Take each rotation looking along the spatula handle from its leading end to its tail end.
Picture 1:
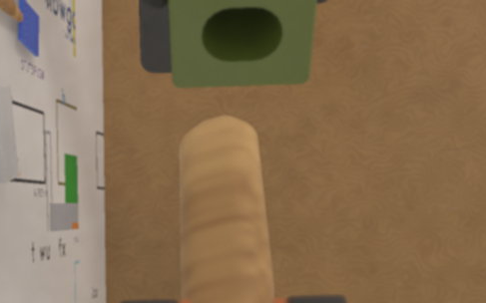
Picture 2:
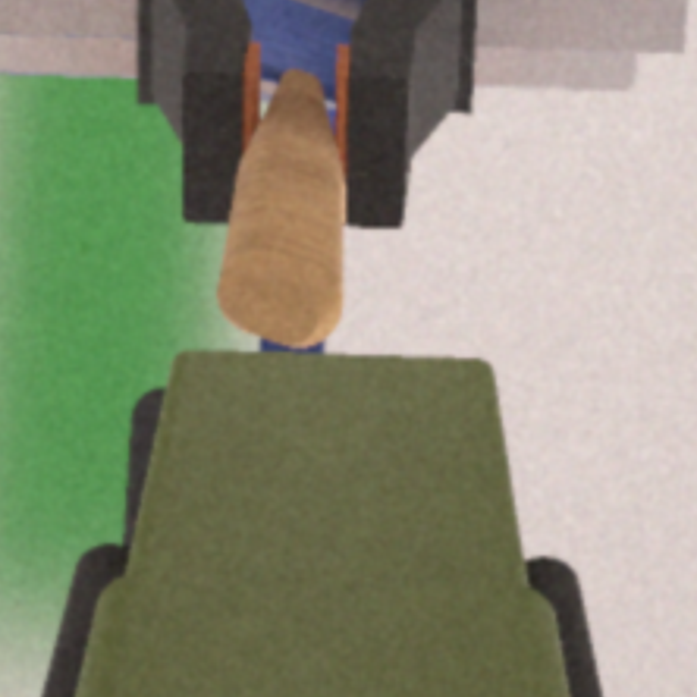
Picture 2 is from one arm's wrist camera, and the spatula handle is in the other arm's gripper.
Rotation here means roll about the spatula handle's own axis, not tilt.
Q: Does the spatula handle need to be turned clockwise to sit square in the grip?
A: No
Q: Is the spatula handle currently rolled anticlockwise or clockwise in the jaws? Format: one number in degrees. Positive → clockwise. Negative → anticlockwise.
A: 18
